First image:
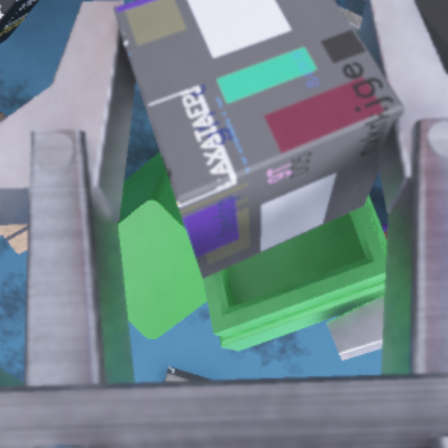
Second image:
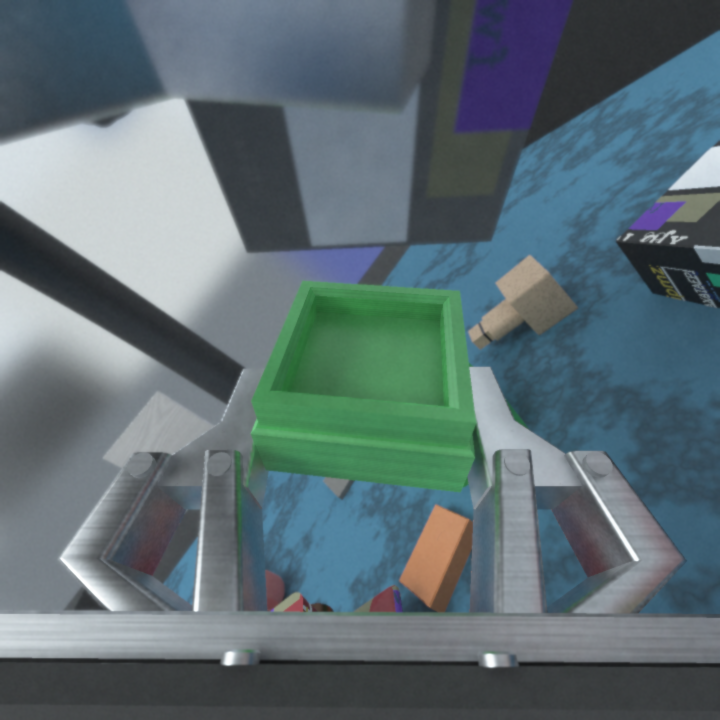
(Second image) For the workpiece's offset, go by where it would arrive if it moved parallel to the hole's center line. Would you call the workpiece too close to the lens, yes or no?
Yes
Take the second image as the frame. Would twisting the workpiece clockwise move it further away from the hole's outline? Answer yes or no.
No
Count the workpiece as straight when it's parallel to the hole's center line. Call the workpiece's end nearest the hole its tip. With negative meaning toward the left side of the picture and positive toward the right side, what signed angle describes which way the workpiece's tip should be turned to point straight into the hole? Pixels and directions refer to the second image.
-2°
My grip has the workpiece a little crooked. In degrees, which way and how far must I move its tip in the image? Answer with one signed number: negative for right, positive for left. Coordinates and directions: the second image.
2°
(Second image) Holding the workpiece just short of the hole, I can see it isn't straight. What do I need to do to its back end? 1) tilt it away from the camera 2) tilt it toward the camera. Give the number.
1
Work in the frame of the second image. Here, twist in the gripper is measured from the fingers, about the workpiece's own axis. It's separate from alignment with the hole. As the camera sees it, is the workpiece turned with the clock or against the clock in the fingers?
against
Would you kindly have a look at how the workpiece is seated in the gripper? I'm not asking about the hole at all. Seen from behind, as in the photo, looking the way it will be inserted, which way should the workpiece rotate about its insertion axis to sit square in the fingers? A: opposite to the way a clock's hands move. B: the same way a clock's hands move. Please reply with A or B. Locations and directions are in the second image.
B
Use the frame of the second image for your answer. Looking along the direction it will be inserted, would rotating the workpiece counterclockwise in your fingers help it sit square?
No
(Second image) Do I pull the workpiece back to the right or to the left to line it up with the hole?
right
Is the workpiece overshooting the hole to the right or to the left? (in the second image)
left
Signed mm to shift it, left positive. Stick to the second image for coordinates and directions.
-1.6 mm
